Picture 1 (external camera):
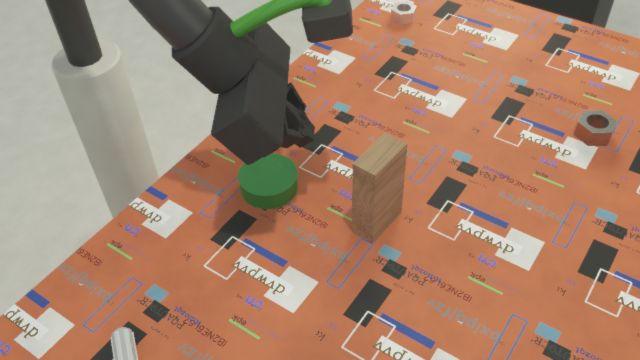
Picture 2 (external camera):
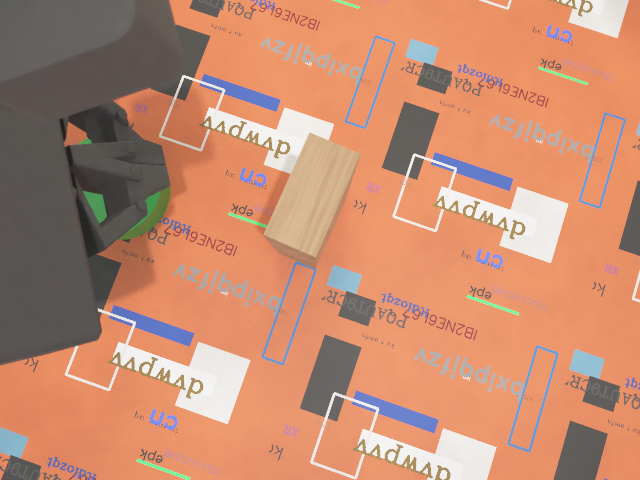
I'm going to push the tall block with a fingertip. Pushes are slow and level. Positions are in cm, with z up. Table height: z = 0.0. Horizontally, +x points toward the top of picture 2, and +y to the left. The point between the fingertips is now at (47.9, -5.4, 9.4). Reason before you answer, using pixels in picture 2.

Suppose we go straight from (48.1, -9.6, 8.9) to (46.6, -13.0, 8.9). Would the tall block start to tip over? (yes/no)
Center of mass: (312, 211)
Path: (246, 170) to (317, 200)
The push is 8.9 cm up, and the edge of the base is 1.3 cm past the center of mass.
Tipping takes table friction over about 0.1, and most tables have more.
Answer: yes
